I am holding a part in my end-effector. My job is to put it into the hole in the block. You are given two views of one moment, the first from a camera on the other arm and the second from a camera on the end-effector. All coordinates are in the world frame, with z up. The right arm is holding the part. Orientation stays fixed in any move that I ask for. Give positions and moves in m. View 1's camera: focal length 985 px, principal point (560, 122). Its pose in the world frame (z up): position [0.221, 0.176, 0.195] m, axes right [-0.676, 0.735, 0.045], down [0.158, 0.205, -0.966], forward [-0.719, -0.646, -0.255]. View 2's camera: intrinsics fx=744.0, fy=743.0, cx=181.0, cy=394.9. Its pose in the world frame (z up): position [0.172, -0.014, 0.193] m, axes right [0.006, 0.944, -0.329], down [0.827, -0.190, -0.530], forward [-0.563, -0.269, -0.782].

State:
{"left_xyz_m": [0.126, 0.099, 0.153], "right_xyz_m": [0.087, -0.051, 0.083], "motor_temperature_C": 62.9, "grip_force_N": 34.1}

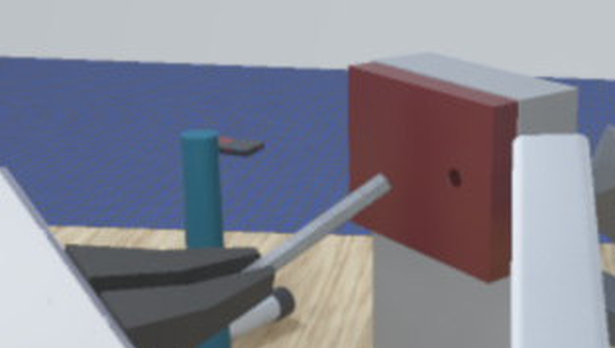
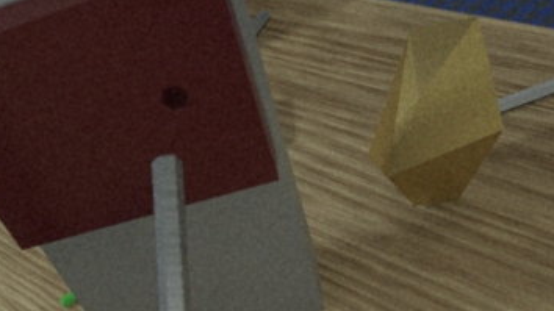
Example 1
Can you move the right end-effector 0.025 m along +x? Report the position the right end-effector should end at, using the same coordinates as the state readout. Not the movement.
[0.112, -0.051, 0.083]
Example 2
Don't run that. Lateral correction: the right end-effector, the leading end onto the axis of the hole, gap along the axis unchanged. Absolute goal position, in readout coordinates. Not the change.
[0.087, -0.051, 0.078]
